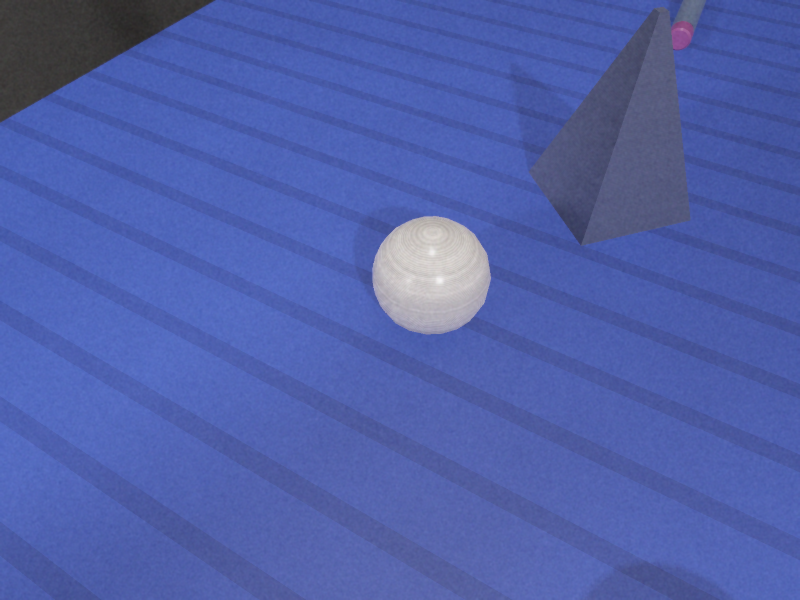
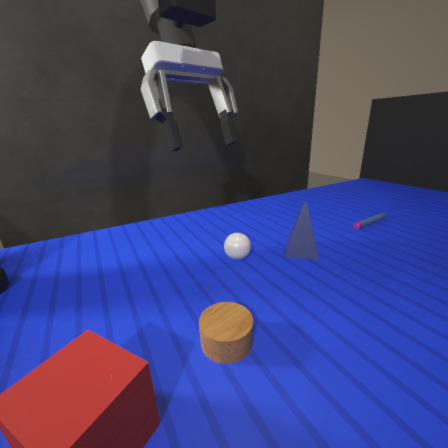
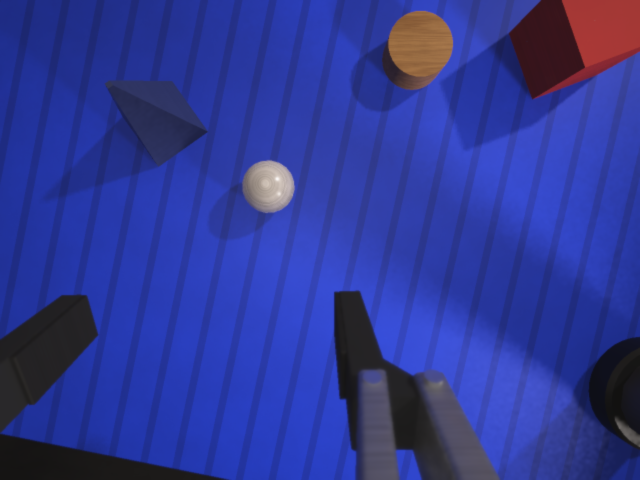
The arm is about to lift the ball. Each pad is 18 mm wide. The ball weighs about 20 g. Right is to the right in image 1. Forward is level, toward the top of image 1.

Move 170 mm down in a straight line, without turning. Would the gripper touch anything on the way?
Yes
